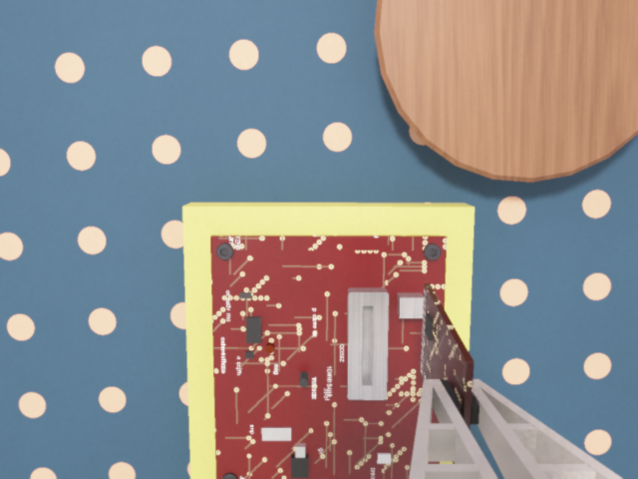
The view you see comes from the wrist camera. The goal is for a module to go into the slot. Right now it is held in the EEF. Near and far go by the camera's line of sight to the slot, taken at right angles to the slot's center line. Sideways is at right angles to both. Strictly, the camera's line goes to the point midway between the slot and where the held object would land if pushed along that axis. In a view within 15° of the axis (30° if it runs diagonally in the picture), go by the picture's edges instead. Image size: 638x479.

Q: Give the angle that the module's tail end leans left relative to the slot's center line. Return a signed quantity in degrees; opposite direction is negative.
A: 2
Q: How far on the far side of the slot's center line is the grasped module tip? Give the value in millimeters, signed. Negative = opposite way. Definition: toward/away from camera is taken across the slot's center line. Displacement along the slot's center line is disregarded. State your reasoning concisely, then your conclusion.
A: Tip at (424, 328), slot at (367, 346)
Gap along the axis ≈ 40.7 mm
Pushed straight in, it lands at (405, 295)
Its miss has a component of 35.2 px towards the camera
Scale that way ≈ 2.71 px/mm
Offset = 35.2 / 2.71 = 13.0 mm
Final answer: -13.0
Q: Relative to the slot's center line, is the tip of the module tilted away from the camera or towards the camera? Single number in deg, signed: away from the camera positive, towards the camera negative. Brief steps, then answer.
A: If it were straight, the module would be seen about 19° from end-on
It's seen about 23° from end-on
Its tail end leans 23 - 19 = 4° away from the camera, so its tip points towards the camera
Final answer: -4
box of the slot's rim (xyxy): [362, 306, 373, 386]
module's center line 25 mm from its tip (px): (441, 365)
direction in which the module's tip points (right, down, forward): [0.00, -0.23, 0.97]
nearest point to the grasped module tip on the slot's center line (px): (378, 391)
